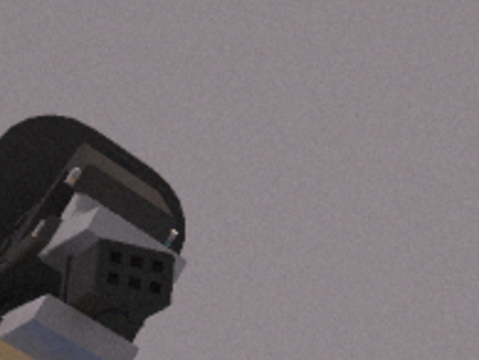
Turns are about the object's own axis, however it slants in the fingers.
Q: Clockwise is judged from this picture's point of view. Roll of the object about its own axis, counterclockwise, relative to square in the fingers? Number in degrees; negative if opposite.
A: +21
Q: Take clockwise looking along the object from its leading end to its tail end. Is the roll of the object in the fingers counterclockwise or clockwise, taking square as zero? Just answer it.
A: counterclockwise
